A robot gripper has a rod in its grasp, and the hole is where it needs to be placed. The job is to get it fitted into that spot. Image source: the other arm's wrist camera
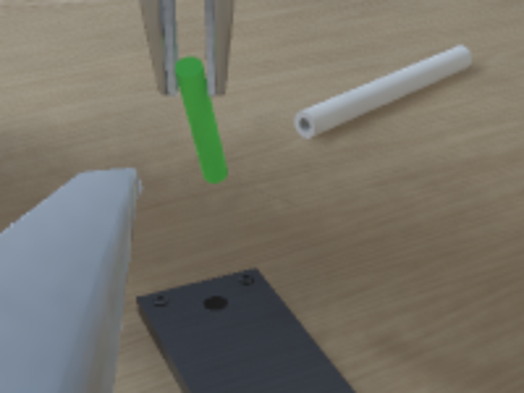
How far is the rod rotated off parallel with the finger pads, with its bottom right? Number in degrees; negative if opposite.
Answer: 6
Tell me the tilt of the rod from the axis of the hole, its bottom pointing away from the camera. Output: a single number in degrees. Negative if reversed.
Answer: 24
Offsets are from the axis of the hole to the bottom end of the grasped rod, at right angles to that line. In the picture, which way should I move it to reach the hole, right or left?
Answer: left
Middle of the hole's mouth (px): (215, 303)
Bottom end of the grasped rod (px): (215, 173)
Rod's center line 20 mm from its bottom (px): (202, 122)
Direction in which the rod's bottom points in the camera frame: [0.08, 0.57, 0.82]
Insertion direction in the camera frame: [-0.02, 0.86, 0.52]
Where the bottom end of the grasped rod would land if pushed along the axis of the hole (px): (220, 300)
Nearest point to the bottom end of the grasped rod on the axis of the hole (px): (210, 175)
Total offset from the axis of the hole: 1.8 mm
